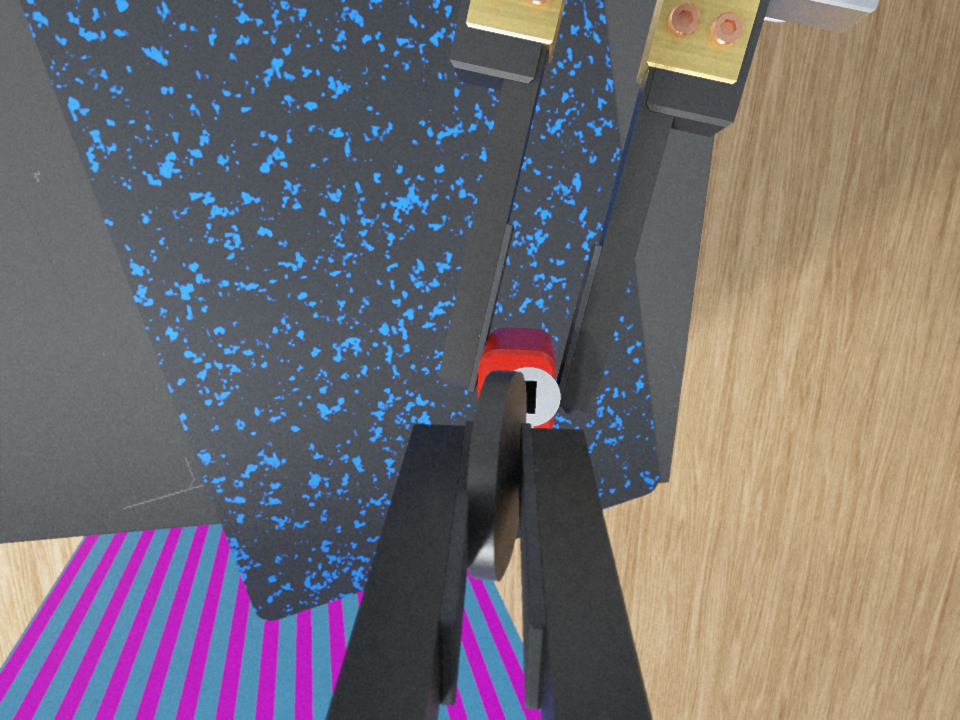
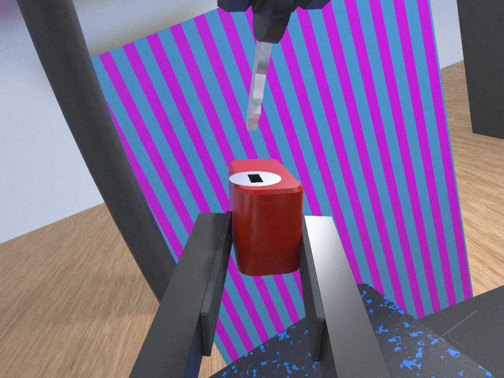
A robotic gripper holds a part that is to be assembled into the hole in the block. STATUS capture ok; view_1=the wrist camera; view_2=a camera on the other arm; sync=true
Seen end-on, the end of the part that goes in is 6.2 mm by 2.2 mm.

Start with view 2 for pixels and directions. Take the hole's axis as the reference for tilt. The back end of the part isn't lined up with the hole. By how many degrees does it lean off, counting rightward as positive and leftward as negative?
+8°
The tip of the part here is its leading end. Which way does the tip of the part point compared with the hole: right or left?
Left
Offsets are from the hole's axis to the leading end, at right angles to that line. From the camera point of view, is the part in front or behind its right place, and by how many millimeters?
Behind, 3.3 mm
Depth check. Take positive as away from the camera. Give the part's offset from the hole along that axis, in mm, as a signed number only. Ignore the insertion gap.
+3.3
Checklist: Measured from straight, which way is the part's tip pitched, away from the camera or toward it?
The tip is pitched 12° away from the camera.
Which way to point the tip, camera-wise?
Toward the camera.
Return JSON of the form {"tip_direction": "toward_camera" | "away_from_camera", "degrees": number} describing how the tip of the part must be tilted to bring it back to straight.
{"tip_direction": "toward_camera", "degrees": 12}
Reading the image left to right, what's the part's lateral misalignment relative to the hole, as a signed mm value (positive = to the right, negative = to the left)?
-0.9 mm
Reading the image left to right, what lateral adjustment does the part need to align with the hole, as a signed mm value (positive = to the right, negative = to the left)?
+0.9 mm
